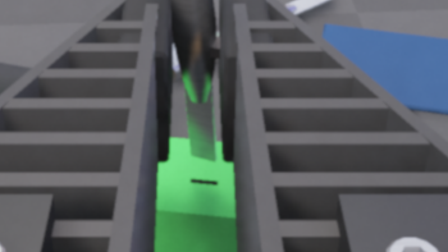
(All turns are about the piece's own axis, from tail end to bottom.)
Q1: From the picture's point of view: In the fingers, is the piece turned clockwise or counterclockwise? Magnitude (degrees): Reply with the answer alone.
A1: 22° clockwise

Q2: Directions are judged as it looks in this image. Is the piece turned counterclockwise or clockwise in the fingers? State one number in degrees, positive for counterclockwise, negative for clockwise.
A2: -22

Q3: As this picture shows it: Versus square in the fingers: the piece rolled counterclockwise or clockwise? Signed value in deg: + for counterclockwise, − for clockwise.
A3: -22

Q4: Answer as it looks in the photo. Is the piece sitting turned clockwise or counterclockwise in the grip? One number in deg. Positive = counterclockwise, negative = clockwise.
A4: -22
